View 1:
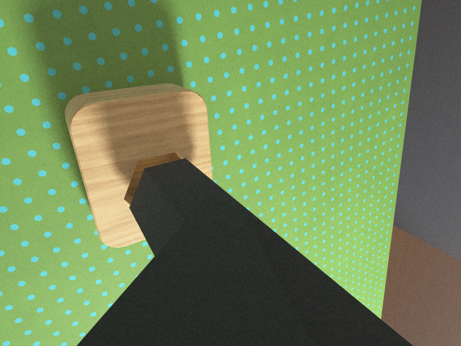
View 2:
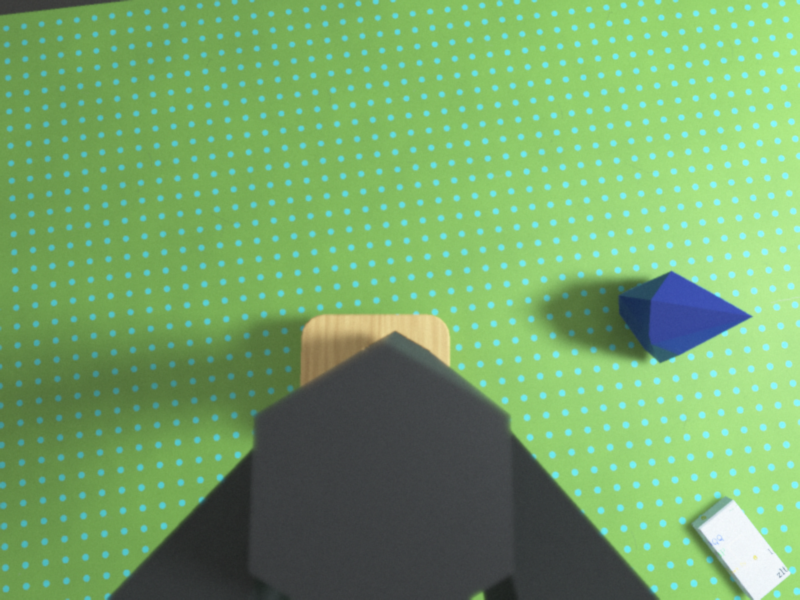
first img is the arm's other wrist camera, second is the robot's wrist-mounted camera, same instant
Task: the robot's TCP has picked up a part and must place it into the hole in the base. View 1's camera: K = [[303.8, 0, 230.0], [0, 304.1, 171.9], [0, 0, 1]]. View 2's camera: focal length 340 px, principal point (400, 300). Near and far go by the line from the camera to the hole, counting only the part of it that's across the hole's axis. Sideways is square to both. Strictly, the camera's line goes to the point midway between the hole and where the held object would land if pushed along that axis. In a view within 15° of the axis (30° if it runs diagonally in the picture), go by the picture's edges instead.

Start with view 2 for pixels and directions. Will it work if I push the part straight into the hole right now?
Yes. It's lined up and straight, so guide it straight in.
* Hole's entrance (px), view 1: (163, 187)
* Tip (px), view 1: (170, 195)
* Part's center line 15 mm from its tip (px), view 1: (182, 209)
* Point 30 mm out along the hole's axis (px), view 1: (187, 215)
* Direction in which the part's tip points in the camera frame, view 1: [-0.50, -0.35, 0.79]
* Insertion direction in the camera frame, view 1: [-0.50, -0.35, 0.80]
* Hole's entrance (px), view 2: (395, 371)
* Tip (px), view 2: (394, 373)
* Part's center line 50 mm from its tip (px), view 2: (392, 396)
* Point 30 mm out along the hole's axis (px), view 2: (394, 381)
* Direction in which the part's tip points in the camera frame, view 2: [0.00, 0.08, 1.00]
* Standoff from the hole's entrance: 9 mm
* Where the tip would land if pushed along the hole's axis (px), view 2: (395, 371)
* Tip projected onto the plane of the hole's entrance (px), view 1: (164, 187)
